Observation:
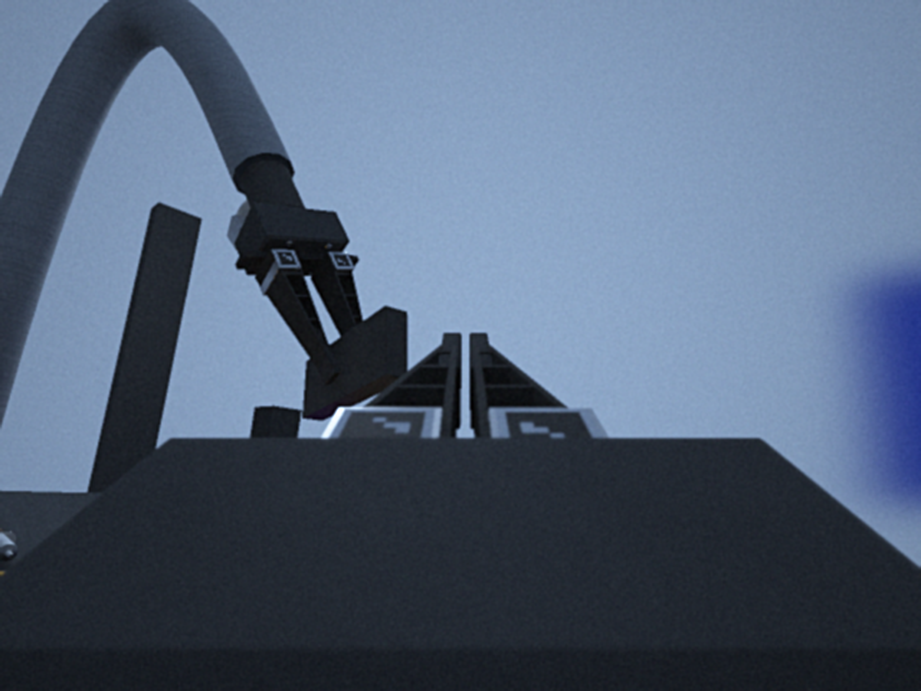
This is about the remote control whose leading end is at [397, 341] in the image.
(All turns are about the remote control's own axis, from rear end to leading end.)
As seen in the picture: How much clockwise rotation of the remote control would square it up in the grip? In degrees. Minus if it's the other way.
-18
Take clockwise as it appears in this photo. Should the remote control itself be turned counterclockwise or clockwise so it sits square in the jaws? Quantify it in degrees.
counterclockwise, 18°
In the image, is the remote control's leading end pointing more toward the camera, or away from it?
toward
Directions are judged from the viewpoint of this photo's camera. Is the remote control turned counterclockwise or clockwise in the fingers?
clockwise
